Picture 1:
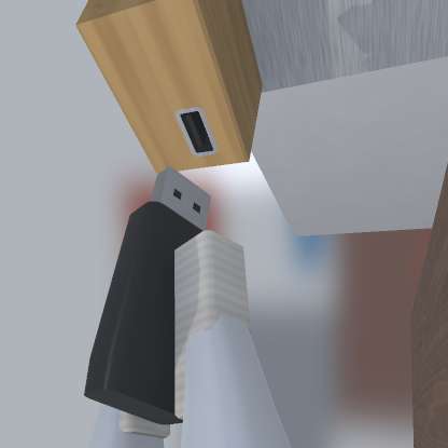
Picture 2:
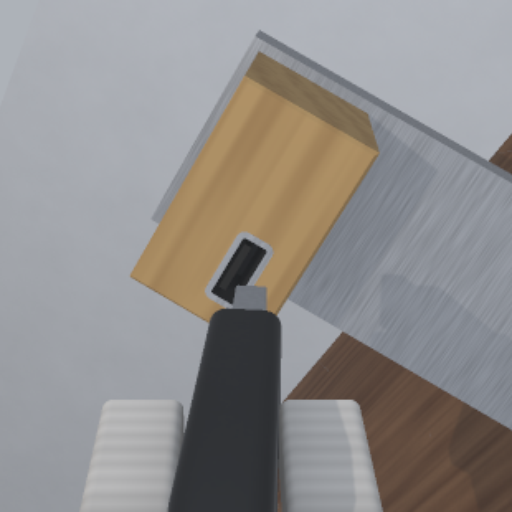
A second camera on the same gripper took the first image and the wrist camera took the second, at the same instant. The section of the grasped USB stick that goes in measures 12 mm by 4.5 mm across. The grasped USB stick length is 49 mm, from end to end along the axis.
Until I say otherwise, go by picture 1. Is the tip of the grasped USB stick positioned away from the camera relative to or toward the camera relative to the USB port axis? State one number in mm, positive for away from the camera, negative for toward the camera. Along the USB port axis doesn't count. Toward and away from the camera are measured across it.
-4.7
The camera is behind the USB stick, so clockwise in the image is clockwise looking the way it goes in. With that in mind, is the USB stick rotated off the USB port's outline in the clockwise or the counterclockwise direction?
It's rotated off in the counterclockwise direction.
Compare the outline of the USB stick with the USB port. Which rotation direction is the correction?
Clockwise
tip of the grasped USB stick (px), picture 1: [184, 185]
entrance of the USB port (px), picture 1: [197, 132]
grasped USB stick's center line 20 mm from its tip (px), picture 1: [168, 262]
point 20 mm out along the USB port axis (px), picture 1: [181, 194]
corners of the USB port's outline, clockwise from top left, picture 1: [179, 114], [198, 110], [214, 150], [196, 153]
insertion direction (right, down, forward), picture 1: [0.21, -0.86, 0.47]
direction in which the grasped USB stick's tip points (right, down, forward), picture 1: [0.17, -0.86, 0.49]
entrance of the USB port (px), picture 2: [238, 271]
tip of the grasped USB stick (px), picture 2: [251, 322]
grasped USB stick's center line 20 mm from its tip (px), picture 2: [240, 411]
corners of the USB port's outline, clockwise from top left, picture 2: [243, 237], [267, 250], [233, 305], [210, 292]
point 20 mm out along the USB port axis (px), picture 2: [224, 330]
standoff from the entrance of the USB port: 21.2 mm
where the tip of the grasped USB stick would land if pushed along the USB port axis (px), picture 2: [262, 261]
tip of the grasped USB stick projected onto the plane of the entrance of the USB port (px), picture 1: [202, 118]
